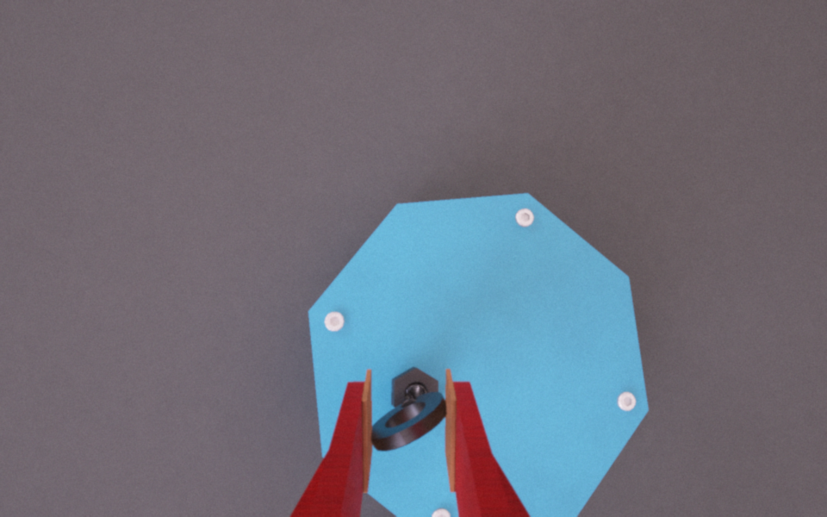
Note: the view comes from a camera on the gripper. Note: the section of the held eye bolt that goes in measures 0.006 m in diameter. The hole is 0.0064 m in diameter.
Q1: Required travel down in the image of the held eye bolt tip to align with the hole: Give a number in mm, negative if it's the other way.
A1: -0.1
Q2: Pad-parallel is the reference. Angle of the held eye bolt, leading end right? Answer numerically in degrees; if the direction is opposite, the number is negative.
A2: 7
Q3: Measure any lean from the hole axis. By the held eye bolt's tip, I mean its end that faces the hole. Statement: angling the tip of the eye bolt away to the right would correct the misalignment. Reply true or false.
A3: false
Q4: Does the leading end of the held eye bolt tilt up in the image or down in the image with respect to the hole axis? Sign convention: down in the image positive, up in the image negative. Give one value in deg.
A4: -15
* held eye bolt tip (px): (416,394)
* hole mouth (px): (416,393)
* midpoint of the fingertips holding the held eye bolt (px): (408,410)
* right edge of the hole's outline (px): (427,393)
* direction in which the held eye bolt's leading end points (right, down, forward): [0.12, -0.15, 0.98]
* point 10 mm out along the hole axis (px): (422,397)
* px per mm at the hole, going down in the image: 3.7
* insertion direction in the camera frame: [-0.15, 0.12, 0.98]
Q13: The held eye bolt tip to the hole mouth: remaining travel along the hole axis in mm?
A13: Can't tell exactly when looking along the axis: about 0 to 14 mm. A look from the side would settle it.
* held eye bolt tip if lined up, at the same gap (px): (417,394)
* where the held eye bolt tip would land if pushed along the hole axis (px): (416,394)
